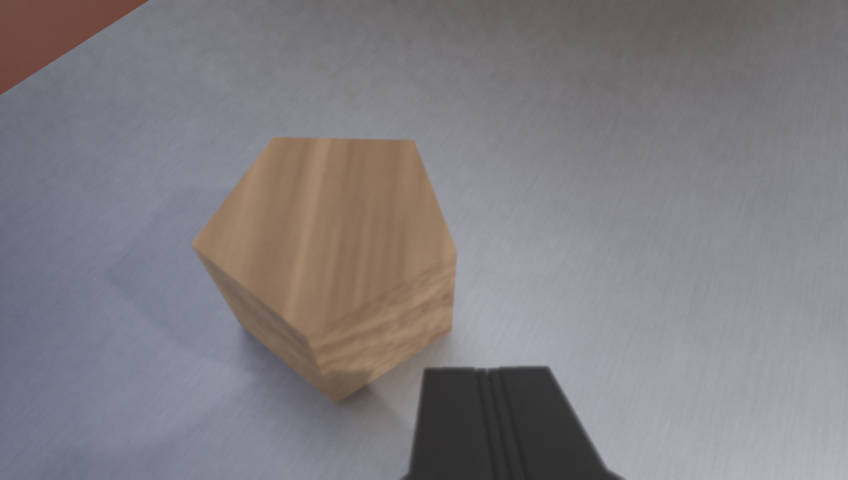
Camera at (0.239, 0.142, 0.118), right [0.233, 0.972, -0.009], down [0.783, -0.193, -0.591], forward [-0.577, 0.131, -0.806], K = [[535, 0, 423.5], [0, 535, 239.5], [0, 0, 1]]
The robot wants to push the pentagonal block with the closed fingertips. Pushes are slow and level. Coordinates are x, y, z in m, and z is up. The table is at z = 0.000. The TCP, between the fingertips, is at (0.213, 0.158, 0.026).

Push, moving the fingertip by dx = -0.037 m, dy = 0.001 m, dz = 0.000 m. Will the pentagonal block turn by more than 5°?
Yes.
